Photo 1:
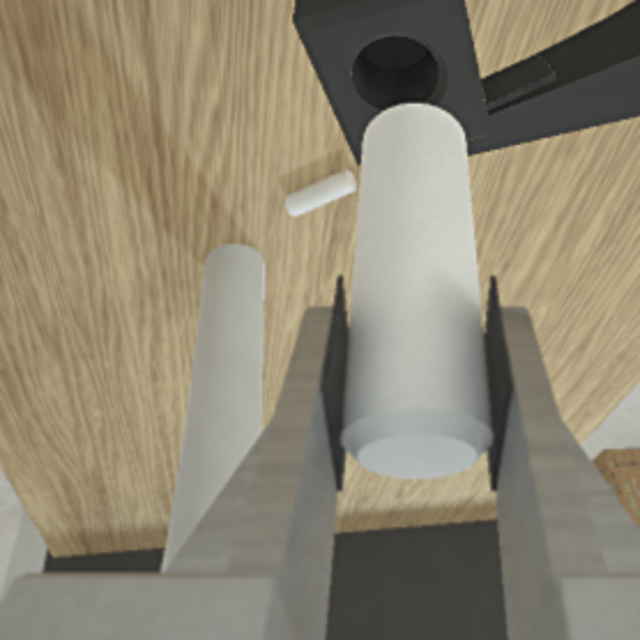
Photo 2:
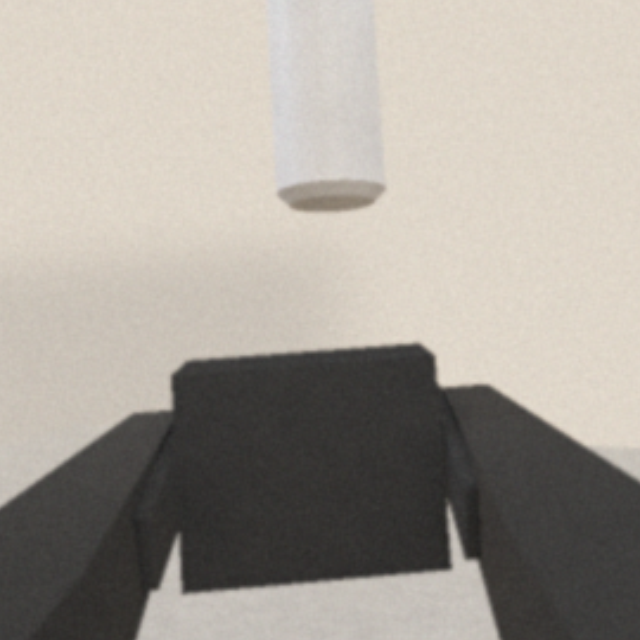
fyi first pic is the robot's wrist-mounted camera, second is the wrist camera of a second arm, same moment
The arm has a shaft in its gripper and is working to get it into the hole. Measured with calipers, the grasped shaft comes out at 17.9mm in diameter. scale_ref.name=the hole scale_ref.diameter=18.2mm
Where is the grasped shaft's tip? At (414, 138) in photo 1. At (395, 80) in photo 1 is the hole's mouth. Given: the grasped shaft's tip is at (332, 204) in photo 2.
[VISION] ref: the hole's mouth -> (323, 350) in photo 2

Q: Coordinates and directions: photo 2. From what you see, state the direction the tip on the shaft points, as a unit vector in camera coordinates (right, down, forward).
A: [0.07, 0.99, -0.13]

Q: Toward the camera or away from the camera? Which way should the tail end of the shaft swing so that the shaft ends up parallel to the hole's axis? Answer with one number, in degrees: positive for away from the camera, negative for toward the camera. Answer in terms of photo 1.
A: 0

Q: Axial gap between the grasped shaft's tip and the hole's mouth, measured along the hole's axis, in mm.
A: 23.6 mm

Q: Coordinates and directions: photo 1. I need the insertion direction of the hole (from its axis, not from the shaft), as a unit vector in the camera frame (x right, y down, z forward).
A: [-0.04, -0.77, 0.63]

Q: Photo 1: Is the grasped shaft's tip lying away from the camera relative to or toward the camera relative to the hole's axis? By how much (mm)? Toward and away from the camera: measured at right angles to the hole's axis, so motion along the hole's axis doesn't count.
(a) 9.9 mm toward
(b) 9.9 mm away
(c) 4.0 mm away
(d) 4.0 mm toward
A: d

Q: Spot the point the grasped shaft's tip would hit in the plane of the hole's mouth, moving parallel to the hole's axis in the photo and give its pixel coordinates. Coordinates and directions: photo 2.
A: (342, 349)

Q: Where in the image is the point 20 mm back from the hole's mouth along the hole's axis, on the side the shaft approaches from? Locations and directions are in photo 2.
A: (315, 230)

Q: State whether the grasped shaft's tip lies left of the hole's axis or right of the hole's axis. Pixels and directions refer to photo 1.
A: right

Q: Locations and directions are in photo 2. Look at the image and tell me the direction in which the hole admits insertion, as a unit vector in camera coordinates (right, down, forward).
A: [0.08, 0.99, -0.10]

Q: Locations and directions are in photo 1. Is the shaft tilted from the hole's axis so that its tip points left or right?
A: right

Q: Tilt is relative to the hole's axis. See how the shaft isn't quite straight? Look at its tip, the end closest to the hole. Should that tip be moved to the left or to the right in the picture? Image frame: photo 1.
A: Left

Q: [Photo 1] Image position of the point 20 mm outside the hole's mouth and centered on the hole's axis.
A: (398, 144)

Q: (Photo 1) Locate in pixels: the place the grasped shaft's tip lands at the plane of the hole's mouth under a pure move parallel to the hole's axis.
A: (409, 63)

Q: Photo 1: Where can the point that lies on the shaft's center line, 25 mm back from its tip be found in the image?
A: (415, 246)

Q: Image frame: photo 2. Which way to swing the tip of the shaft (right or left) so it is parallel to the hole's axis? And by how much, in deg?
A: 0 degrees

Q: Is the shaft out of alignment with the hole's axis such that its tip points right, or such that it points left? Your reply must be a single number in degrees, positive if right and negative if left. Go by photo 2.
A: 0
